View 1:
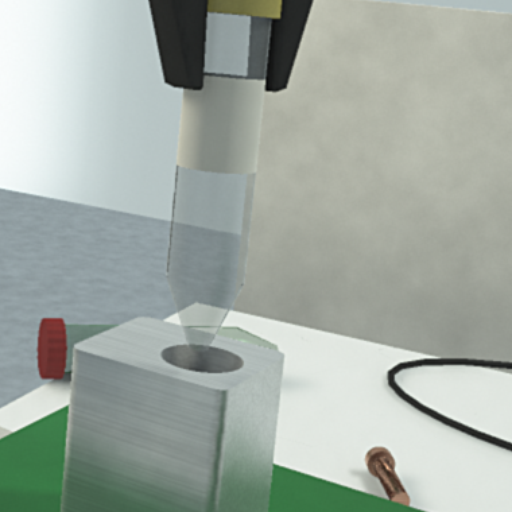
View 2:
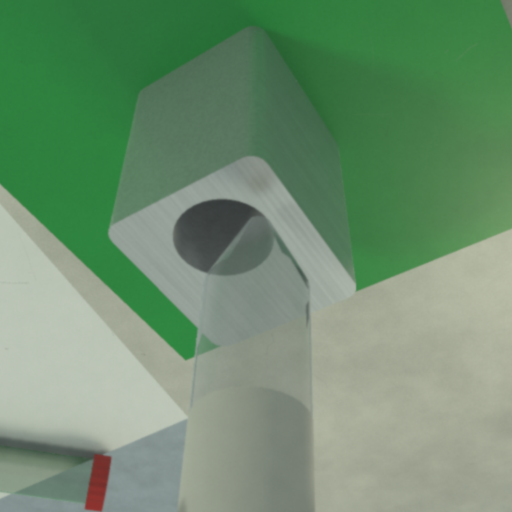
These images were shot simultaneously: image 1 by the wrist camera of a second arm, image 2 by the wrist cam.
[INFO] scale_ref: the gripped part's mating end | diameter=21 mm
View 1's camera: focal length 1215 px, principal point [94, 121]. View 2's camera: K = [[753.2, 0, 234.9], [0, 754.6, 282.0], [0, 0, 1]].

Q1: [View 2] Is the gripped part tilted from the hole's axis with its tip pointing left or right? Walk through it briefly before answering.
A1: Tip at [259, 225]
50 mm back along its center line: [250, 429]
If it were straight, that would be at [258, 422]
The difference has a component of 8.3 px left
At about 6.03 px/mm, that's 8.3 / 6.03 = 1.4 mm
Its back end leans asin(1.4 / 50) = 2° that way, so its tip points right
Answer: right
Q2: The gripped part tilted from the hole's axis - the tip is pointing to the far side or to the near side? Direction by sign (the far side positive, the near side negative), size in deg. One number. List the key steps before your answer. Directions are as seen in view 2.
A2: If it were straight, the gripped part would be seen about 40° from end-on
It's seen about 43° from end-on
Its back end leans 43 - 40 = 3° to the far side, so its tip points to the near side
Answer: -3
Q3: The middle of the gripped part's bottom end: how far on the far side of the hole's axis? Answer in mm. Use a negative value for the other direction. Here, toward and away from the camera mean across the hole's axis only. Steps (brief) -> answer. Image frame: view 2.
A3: View 2: tip at [259, 225], hole at [223, 239]
View 1: tip at [198, 347], hole at [202, 358]
Let g be the gap along the axis, d the offset away from view 2's camera, and s the offset to the right in view 2
s ≈ 7.8 mm
In view 2 it looks -3.3 mm out along the axis: 0.66 g + 0.75 d - 0.03 s = -3.3
In view 1 it looks 2.6 mm out along the axis: 0.95 g + 0.27 d - 0.16 s = 2.6
Solving: g = 7.0 mm, d = -10.2 mm
Answer: -10.2
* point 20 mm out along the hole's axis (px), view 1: [208, 288]
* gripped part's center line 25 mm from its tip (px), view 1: [207, 256]
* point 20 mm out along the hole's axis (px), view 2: [220, 302]
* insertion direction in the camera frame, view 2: [0.02, -0.70, 0.71]
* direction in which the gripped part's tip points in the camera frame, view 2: [0.05, -0.73, 0.68]
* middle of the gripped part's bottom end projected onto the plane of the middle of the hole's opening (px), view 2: [259, 204]
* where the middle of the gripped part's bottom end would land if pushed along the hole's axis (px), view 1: [195, 373]
